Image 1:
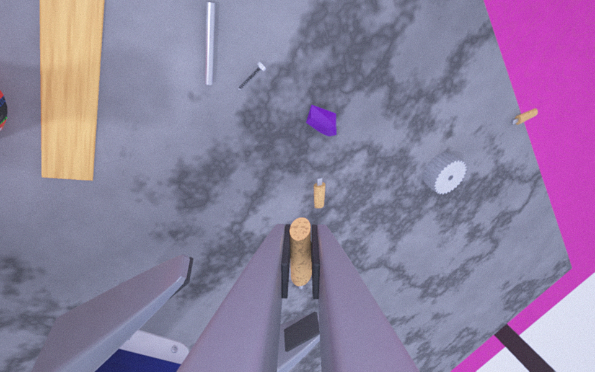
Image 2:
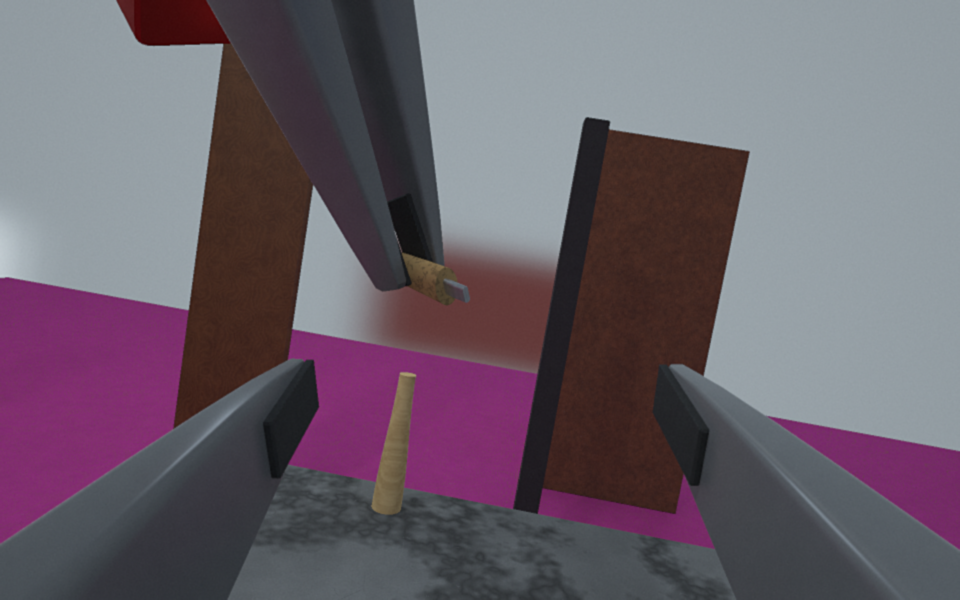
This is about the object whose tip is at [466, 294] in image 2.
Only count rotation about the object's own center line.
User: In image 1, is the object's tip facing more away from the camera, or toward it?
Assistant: Away

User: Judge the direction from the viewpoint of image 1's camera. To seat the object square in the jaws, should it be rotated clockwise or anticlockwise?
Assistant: Anticlockwise
